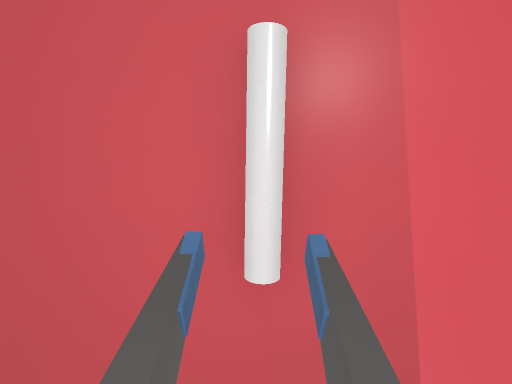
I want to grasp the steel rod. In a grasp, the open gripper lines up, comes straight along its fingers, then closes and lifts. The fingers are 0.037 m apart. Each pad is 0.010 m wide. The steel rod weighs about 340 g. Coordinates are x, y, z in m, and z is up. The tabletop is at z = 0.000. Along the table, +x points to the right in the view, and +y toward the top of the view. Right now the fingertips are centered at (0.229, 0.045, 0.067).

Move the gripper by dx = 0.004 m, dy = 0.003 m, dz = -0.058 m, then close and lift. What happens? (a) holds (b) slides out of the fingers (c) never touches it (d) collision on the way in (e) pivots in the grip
a

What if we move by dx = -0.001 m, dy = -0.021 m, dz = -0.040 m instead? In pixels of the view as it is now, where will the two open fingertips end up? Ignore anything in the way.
(217, 259) and (290, 261)

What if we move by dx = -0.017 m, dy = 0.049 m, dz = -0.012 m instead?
(163, 112) and (259, 114)

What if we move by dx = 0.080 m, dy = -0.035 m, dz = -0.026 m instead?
(386, 301) and (465, 302)

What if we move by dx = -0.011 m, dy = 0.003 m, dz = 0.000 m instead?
(172, 235) and (274, 237)
